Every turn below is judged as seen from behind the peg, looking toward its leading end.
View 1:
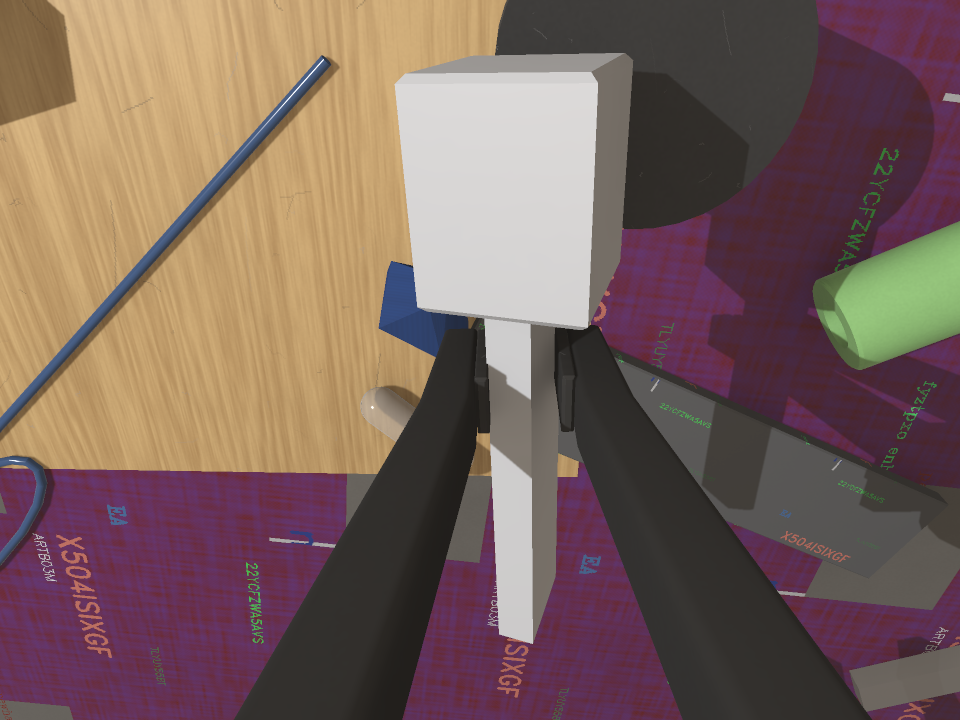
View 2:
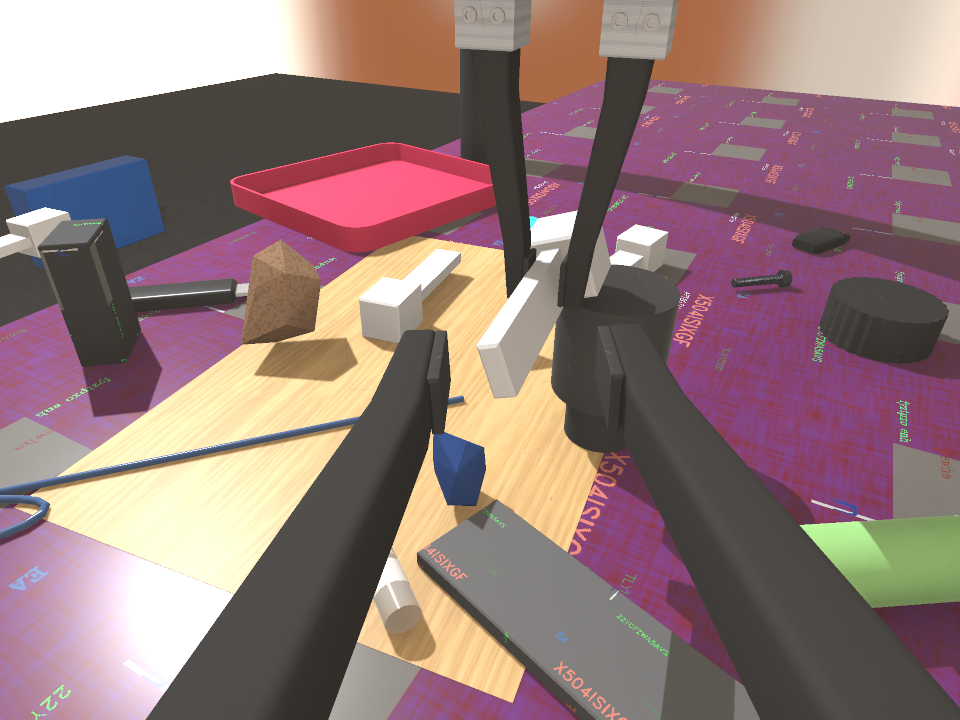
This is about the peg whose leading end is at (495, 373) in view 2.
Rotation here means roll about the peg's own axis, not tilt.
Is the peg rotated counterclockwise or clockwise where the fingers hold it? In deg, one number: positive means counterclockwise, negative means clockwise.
-19
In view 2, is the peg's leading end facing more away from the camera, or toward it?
Toward
